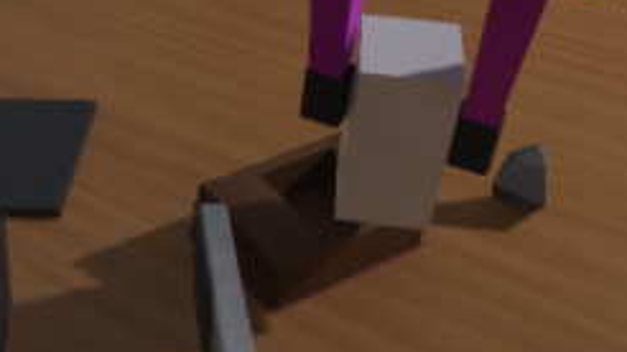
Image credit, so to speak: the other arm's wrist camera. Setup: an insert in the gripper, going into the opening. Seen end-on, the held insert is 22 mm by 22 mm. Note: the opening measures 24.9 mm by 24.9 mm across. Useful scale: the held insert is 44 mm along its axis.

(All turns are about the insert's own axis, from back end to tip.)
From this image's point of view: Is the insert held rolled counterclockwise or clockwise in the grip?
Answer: Counterclockwise
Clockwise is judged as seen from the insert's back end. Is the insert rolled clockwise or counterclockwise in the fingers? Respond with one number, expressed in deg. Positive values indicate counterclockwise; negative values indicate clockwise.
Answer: 18
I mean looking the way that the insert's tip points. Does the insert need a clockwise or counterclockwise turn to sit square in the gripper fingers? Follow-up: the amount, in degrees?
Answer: Clockwise, 18°
